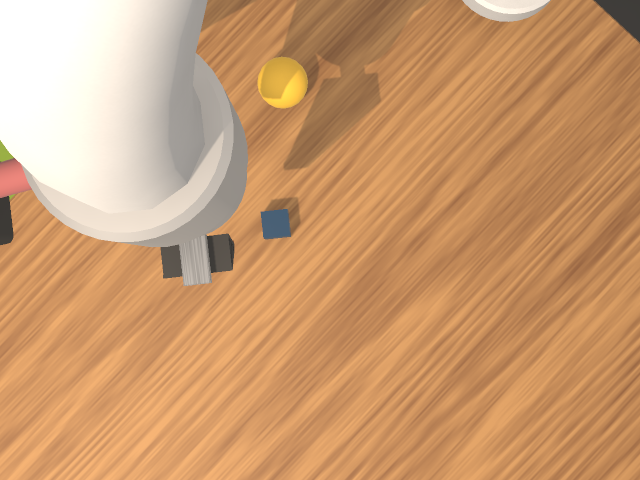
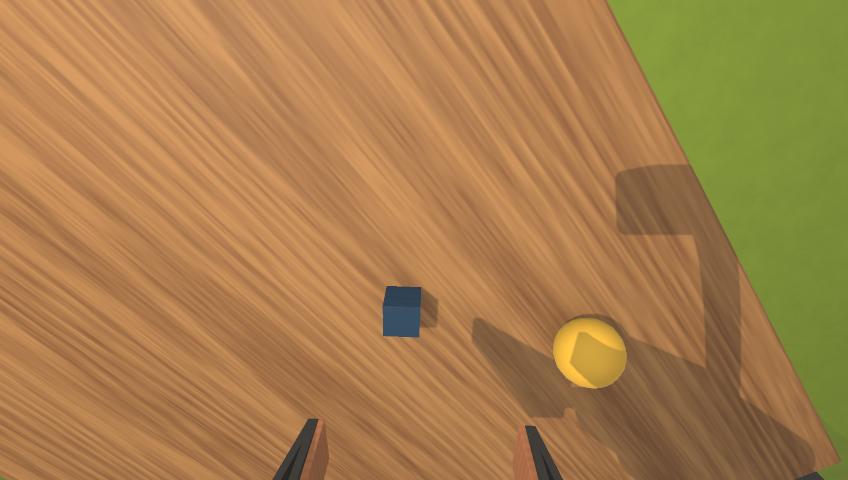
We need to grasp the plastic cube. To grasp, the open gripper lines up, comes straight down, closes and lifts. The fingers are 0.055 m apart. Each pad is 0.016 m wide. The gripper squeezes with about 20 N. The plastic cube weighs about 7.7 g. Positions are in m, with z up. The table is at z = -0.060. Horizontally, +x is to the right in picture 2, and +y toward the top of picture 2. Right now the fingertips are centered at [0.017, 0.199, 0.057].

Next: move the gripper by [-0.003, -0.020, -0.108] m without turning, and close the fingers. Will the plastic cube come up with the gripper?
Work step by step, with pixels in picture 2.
Open fingertips: [372, 294] and [469, 296]
Their height above the table: 0.009 m
Way in: clear.
The fingers overlap it by 0.012 m from their tips.
Width at the pads: 0.020 m
Once gripped, the pads press on it head-on.
Weight: about 7.7 g
Center of mass: [402, 311], 0.008 m horizontally from the middle of where it's gripped
The pads can hold that.
Answer: Yes.
